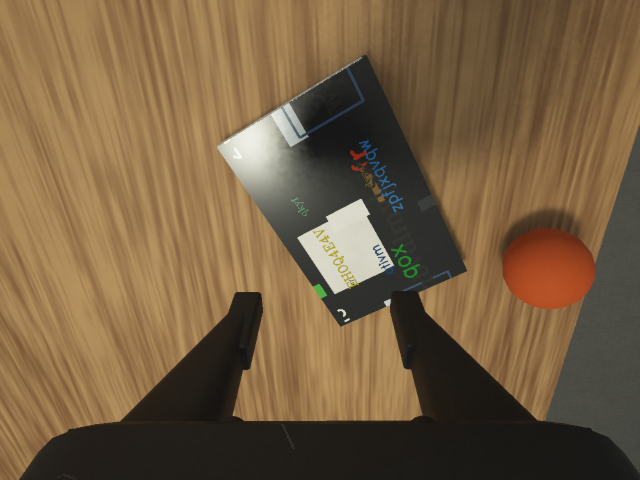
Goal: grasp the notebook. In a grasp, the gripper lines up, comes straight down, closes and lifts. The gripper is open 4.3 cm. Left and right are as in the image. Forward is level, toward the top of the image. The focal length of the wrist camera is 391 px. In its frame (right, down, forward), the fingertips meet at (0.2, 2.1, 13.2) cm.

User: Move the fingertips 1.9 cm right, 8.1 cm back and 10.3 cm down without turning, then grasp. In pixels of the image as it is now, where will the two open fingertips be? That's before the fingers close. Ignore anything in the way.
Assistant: (320, 309) and (384, 309)

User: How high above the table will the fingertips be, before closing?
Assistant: 0.5 cm

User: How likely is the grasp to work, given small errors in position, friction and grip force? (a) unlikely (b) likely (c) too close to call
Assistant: a
